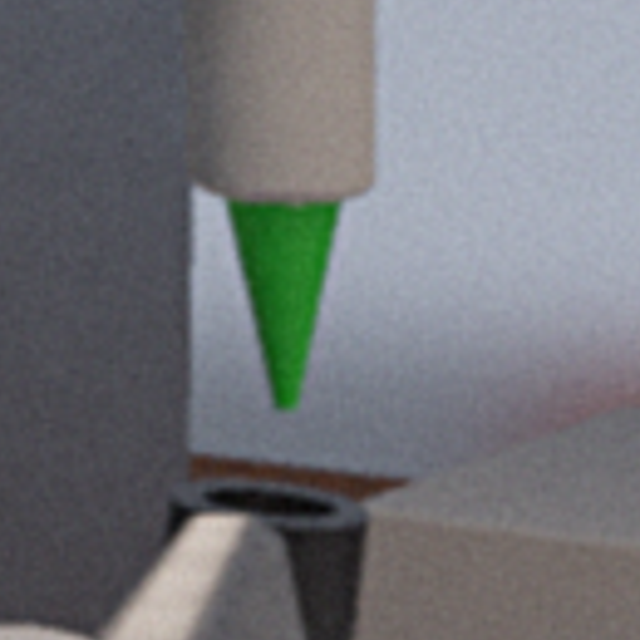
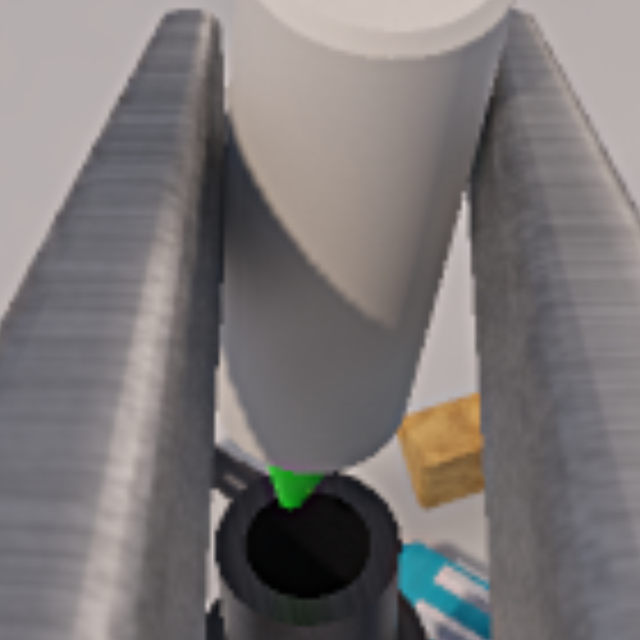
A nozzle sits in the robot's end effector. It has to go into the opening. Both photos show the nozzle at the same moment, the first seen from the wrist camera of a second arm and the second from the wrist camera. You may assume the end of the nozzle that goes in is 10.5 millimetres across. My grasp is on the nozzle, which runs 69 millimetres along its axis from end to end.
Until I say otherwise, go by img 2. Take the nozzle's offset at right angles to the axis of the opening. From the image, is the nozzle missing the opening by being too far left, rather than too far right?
Yes
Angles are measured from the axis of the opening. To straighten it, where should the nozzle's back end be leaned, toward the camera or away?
It should be leaned away from the camera.
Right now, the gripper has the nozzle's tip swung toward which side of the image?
Left
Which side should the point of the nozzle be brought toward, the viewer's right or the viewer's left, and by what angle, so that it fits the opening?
The viewer's right, 5°
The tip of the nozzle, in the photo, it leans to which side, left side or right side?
left
